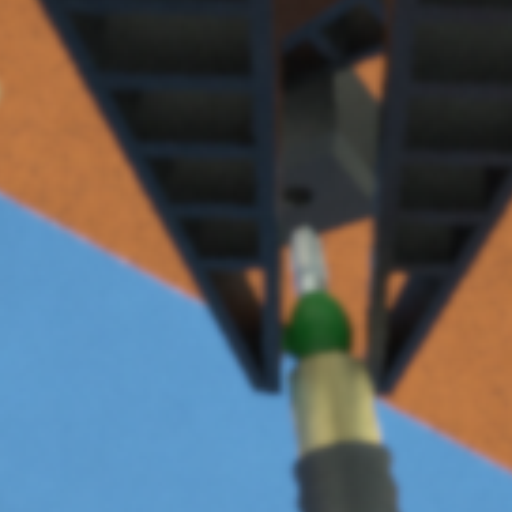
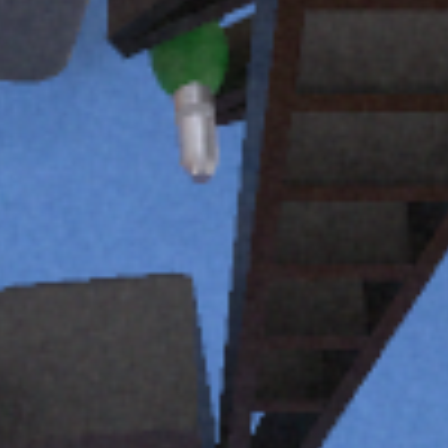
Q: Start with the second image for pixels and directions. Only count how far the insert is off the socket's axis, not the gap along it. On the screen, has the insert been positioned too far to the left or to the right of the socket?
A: It has been positioned too far to the right.
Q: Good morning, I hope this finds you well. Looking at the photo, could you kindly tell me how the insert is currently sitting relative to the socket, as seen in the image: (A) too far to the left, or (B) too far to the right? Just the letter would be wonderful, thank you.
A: B
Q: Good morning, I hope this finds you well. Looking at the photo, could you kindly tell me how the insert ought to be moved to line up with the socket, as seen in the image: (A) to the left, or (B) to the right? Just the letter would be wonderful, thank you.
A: A
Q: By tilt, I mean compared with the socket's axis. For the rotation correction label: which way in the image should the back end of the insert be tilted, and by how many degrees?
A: Right, 3°
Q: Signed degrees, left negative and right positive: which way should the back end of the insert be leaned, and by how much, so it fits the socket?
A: +3°
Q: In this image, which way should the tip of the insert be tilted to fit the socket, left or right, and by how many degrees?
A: Left, 3 degrees
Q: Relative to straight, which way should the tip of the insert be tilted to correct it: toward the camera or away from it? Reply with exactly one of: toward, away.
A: toward
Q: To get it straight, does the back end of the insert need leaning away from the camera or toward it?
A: Away from the camera
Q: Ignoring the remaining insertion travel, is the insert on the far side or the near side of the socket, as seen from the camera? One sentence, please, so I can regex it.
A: It is on the near side.
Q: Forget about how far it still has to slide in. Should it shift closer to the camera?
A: No
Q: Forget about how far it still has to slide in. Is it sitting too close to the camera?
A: Yes
